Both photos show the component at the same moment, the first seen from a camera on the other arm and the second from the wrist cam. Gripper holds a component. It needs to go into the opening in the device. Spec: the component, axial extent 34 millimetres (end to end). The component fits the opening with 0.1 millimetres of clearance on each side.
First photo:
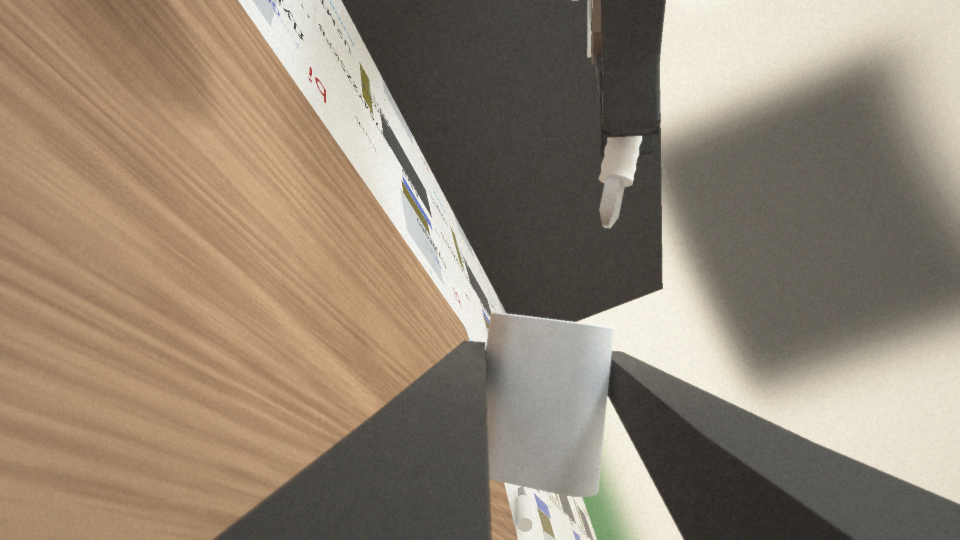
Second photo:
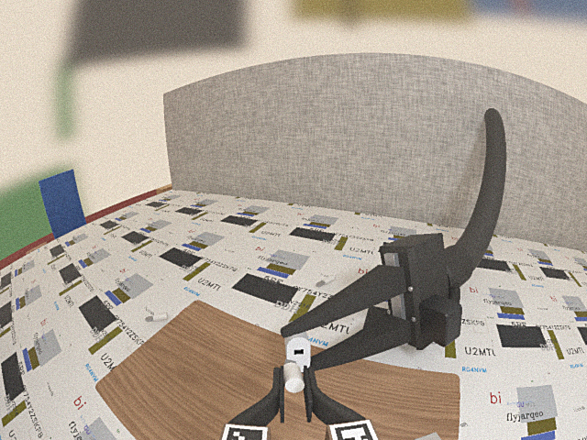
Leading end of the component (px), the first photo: (606, 226)
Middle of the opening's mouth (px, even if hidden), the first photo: (565, 322)
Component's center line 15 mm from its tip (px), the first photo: (616, 177)
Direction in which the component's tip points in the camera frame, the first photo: [-0.22, 0.97, -0.07]
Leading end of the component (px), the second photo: (289, 360)
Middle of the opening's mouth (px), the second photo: (298, 352)
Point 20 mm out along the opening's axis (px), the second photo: (301, 364)
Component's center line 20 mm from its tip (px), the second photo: (292, 374)
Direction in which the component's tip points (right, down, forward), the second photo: [-0.10, 0.19, 0.98]
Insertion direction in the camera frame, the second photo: [-0.07, 0.10, 0.99]
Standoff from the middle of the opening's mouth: 29.4 mm
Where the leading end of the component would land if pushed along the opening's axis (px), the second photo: (287, 342)
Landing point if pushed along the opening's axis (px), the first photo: (596, 327)
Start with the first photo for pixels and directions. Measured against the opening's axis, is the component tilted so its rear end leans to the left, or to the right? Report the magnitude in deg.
6° right
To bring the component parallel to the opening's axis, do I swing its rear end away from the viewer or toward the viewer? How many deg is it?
2° away
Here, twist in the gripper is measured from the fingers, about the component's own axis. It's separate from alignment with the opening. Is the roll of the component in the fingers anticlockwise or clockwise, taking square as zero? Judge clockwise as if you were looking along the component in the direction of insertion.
Clockwise
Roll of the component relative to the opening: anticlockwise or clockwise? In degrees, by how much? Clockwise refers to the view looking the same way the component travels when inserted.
14° clockwise
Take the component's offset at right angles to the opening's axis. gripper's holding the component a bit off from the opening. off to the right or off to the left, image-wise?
to the right
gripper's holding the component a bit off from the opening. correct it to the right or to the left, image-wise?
to the left
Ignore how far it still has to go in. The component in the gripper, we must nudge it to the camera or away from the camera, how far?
To the camera, 8.8 mm.
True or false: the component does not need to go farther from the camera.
True
